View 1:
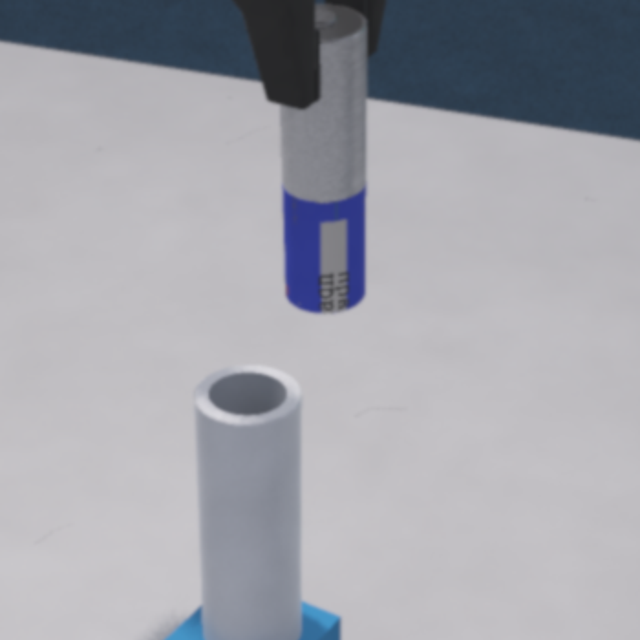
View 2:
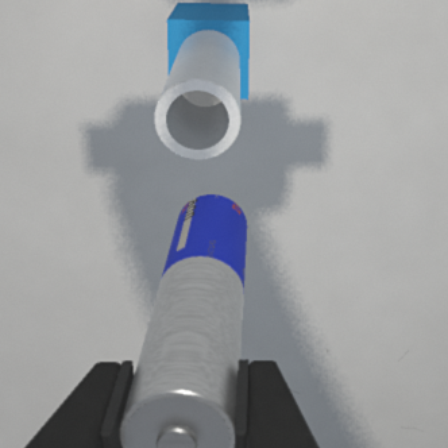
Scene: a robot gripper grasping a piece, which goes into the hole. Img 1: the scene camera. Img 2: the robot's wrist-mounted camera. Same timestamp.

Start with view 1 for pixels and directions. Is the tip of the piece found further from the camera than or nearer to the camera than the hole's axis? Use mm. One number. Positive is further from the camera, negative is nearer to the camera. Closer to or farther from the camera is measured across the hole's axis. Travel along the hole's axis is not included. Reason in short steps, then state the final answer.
View 1: leading end at x=325, y=293, hole at x=247, y=393
View 2: leading end at x=212, y=225, hole at x=197, y=120
Let g be the gap along the axis, d the offset away from view 1's camera, and s the offset to the right in view 1
s ≈ 18.1 mm
In view 1 it looks 22.4 mm out along the axis: 0.84 g + 0.55 d - 0.01 s = 22.4
In view 2 it looks 26.2 mm out along the axis: 0.35 g - 0.64 d + 0.69 s = 26.2
Solving: g = 30.1 mm, d = -4.9 mm
Answer: -4.9

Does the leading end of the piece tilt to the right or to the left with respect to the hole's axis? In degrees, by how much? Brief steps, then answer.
Leading end at x=325, y=293
50 mm back along its center line: x=322, y=89
If it were straight, that would be at x=327, y=85
The difference has a component of 5.2 px to the left
At about 4.77 px/mm, that's 5.2 / 4.77 = 1.1 mm
Its rear end leans asin(1.1 / 50) = 1° that way, so its leading end points to the right
Answer: right, 1 degree

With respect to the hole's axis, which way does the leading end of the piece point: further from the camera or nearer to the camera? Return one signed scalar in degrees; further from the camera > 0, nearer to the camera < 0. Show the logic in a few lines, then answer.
If it were straight, the piece would be seen about 60° from end-on
It's seen about 58° from end-on
Its rear end leans 60 - 58 = 2° nearer to the camera, so its leading end points further from the camera
Answer: 2
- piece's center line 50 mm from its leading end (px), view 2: x=189, y=367
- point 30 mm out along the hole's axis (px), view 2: x=190, y=161
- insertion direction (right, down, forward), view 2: [-0.04, -0.31, 0.95]
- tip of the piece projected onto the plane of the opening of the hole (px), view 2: x=216, y=175
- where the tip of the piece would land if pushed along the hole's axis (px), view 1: x=324, y=404
